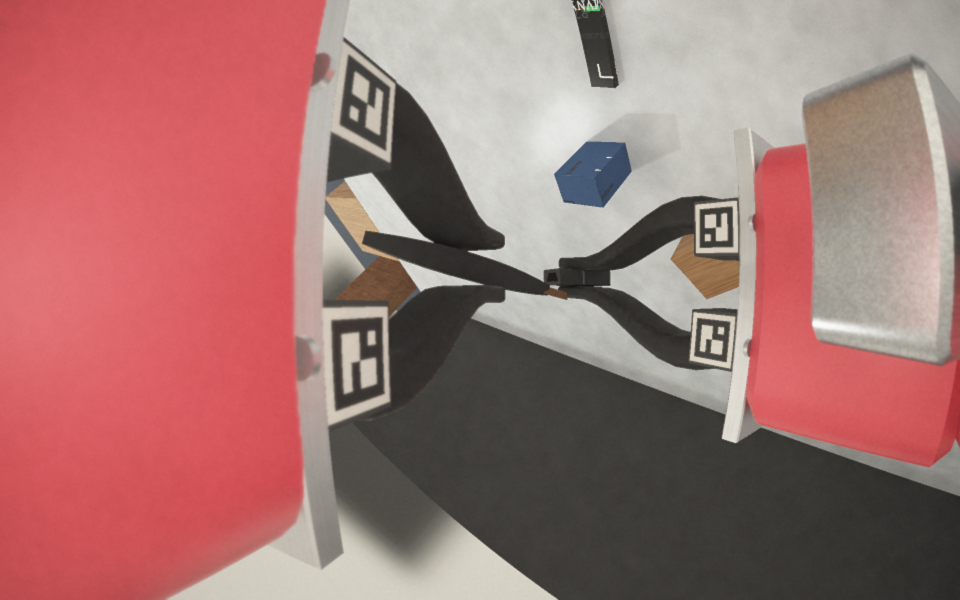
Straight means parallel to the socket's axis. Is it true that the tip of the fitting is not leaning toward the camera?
Yes

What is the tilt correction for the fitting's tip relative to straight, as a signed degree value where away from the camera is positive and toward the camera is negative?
-12°

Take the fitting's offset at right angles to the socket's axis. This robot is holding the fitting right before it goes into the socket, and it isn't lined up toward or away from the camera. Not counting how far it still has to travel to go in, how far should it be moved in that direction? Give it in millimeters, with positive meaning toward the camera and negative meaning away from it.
-8.9 mm

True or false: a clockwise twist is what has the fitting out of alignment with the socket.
True

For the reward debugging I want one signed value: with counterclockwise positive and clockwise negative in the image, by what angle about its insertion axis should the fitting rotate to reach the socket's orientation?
11°

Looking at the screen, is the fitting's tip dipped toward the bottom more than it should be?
Yes

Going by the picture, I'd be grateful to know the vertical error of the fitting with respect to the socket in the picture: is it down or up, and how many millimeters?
Down, 7.2 mm
